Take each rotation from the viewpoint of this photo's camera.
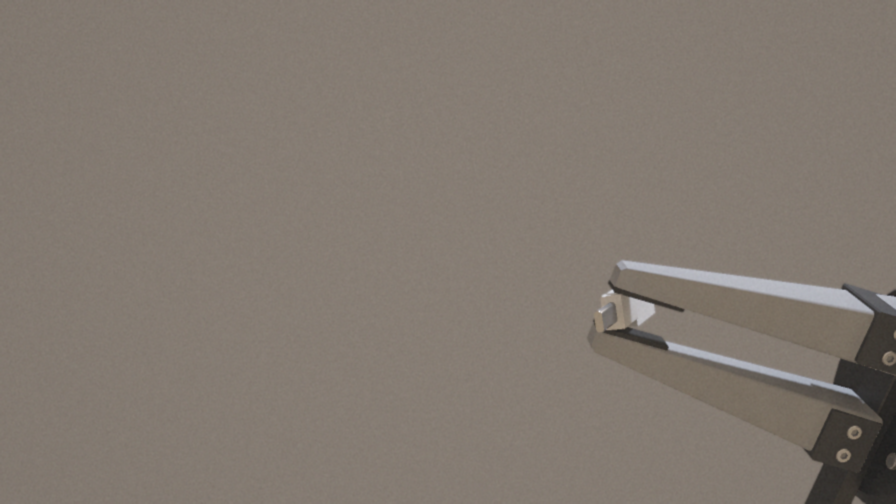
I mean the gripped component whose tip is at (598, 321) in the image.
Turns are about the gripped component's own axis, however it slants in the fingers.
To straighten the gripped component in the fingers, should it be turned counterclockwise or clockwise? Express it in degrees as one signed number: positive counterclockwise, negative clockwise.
-29.9

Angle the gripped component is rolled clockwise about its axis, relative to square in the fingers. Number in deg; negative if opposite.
-29.9

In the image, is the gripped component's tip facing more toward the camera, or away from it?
toward
